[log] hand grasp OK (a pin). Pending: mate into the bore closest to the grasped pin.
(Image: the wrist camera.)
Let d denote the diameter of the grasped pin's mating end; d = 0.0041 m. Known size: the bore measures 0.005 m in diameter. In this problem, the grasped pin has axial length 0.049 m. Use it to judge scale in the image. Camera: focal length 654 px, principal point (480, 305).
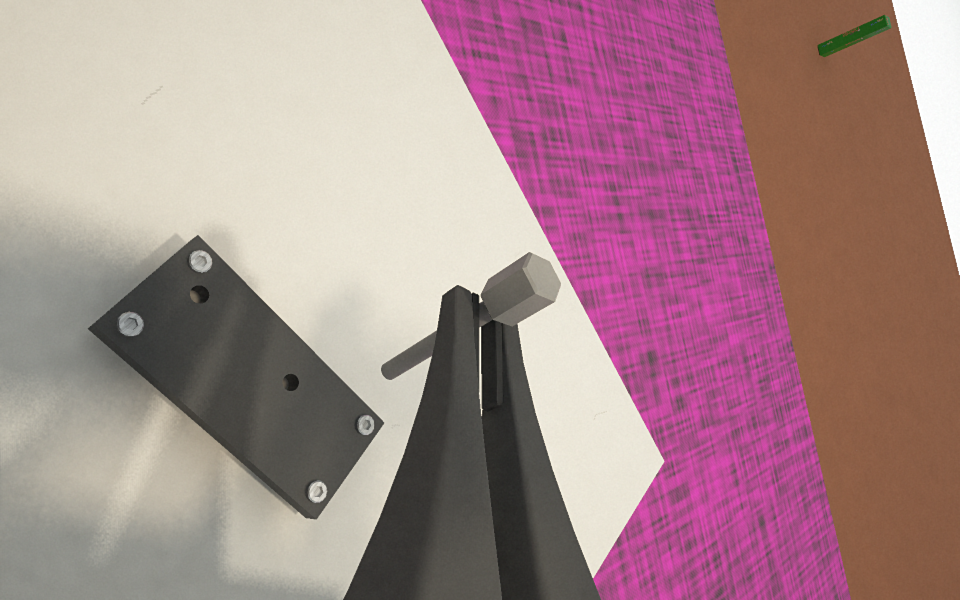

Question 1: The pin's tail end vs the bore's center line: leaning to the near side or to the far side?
Far side

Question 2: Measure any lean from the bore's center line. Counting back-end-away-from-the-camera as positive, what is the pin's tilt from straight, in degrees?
6 degrees

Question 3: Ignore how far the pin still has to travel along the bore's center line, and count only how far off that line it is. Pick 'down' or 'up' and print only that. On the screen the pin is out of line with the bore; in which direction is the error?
down

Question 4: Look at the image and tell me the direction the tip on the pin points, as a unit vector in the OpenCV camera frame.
[-0.66, 0.42, 0.62]

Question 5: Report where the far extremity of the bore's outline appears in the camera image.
(298, 380)

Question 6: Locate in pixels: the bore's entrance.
(290, 382)

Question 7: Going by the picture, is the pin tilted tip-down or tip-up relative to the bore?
tip-down

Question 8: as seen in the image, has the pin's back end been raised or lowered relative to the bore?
it's been raised.

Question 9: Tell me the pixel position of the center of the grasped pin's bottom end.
(388, 371)

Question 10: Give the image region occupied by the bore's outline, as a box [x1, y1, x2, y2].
[282, 373, 298, 391]

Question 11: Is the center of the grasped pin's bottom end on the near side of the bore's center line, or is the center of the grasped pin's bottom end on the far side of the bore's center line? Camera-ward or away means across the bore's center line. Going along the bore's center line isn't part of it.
Near side

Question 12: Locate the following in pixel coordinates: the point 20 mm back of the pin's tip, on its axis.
(443, 337)

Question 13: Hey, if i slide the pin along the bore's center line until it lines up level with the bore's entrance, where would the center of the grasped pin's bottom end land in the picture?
(288, 390)

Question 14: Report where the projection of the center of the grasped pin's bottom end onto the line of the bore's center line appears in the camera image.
(390, 362)

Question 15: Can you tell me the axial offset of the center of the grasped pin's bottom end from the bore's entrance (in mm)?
51.6
